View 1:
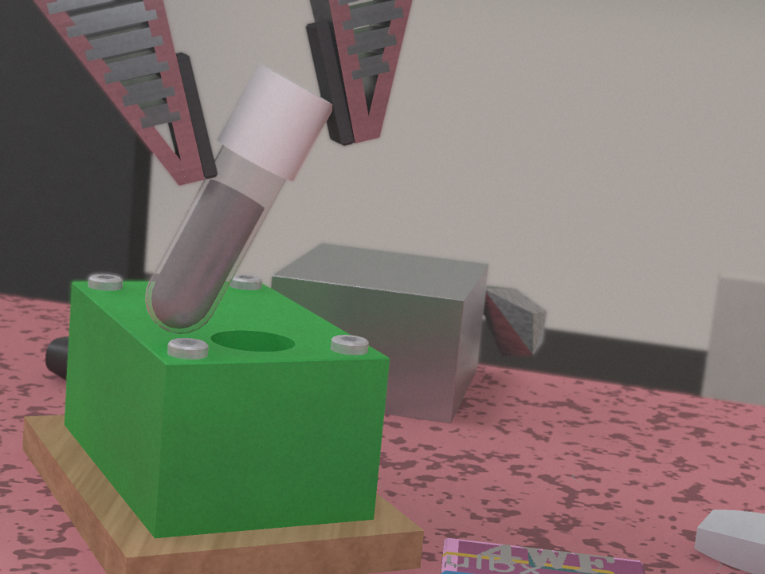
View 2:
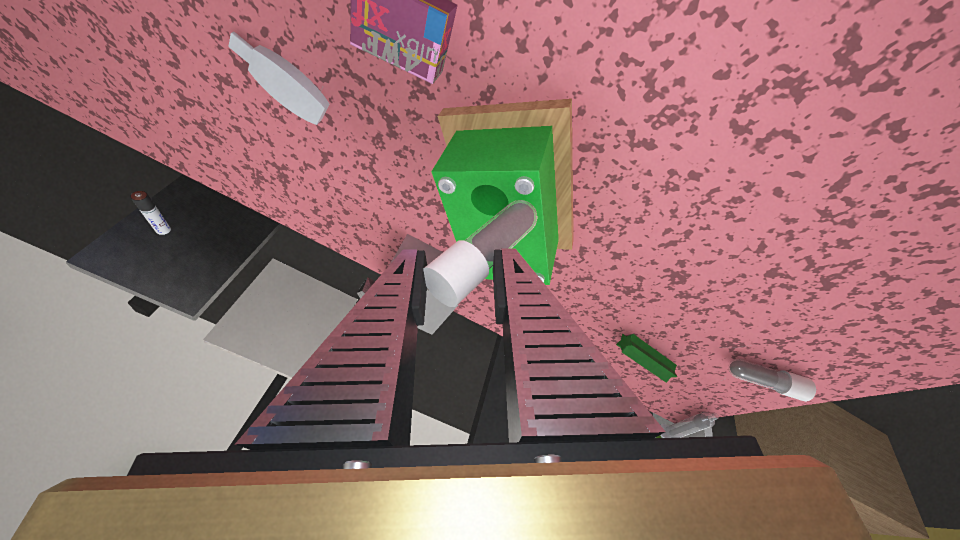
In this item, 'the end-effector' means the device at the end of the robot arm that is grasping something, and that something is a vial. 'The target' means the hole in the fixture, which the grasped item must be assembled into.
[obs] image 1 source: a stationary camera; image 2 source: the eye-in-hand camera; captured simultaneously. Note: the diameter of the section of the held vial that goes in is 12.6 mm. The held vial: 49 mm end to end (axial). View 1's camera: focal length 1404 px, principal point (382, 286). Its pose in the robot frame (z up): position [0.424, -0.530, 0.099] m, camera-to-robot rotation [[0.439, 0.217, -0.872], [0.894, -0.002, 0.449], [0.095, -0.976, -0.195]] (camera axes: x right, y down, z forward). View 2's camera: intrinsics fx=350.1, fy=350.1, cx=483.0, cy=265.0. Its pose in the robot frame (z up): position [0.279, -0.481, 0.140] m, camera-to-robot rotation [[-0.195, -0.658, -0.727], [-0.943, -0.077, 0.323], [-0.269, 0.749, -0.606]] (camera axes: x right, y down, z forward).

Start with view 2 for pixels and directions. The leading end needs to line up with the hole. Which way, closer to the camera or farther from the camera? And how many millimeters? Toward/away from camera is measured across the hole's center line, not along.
Farther, 4.6 mm

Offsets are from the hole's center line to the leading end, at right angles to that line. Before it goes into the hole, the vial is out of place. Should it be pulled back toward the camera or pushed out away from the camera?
Pushed out

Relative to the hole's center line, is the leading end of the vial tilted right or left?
Right

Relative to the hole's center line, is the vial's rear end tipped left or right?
Left
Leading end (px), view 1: (164, 328)
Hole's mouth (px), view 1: (253, 340)
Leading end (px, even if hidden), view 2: (529, 209)
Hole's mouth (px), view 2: (489, 200)
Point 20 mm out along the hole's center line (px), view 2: (474, 236)
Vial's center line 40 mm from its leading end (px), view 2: (458, 271)
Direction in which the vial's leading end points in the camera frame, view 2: [0.63, -0.58, 0.52]
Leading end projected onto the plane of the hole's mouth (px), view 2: (530, 205)
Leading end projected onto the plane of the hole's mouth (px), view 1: (164, 339)
